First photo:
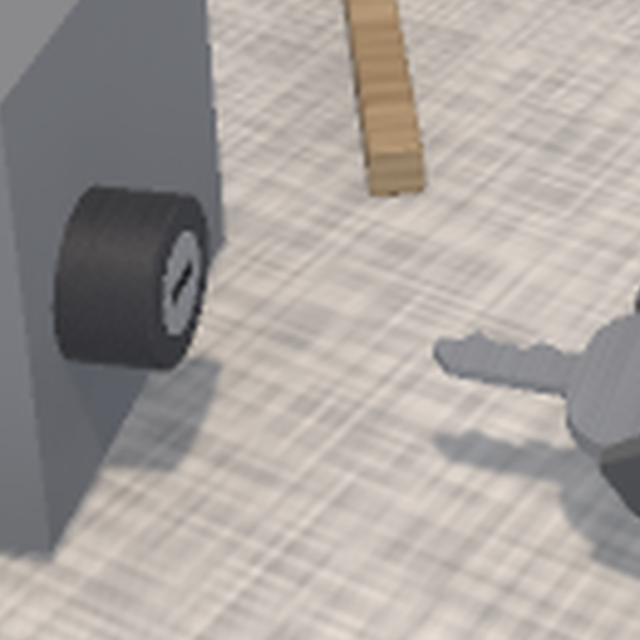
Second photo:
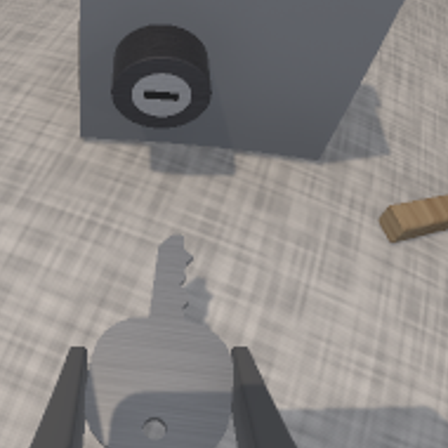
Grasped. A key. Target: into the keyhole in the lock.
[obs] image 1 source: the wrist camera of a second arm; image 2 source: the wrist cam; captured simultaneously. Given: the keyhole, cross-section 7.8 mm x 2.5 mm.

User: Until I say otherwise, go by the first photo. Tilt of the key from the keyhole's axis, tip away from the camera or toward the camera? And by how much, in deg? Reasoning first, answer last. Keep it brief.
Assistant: If it were straight, the key would be seen about 78° from end-on
It's seen about 73° from end-on
Its back end leans 78 - 73 = 5° toward the camera, so its tip points away from the camera
Answer: away, 5 degrees
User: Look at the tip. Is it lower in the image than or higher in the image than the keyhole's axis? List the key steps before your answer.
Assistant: Tip at (436, 347), keyhole at (181, 282)
Gap along the axis ≈ 31.9 mm
Pushed straight in, it lands at (197, 322)
Its miss has a component of 37.7 px down in the image
Scale that way ≈ 8.0 px/mm
Offset = 37.7 / 8.0 = 4.7 mm
Answer: lower
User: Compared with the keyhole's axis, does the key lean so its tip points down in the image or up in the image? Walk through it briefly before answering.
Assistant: Tip at (436, 347)
20 mm back along its center line: (585, 375)
If it were straight, that would be at (589, 363)
The difference has a component of 12.0 px down in the image
At about 8.12 px/mm, that's 12.0 / 8.12 = 1.5 mm
Its back end leans asin(1.5 / 20) = 4° that way, so its tip points up in the image
Answer: up
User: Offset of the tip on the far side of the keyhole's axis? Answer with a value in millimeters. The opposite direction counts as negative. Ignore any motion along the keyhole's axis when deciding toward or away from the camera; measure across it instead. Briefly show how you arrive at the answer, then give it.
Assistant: The first photo: tip at (436, 347), keyhole at (181, 282)
The second photo: tip at (177, 237), keyhole at (161, 95)
Let g be the gap along the axis, d the offset away from the first photo's camera, and s the offset downward in the first photo
s ≈ 4.7 mm
In the first photo it looks 33.1 mm out along the axis: 0.95 g + 0.3 d = 33.1
In the second photo it looks 3.0 mm across the axis (right is positive): 0.71 d - 0.71 s = 3.0
Solving: g = 32.0 mm, d = 8.9 mm
Answer: 8.9
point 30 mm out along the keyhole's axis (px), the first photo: (411, 306)
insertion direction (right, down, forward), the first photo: [-0.99, -0.07, 0.14]
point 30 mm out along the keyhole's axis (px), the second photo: (162, 201)
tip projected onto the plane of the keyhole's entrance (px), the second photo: (174, 125)
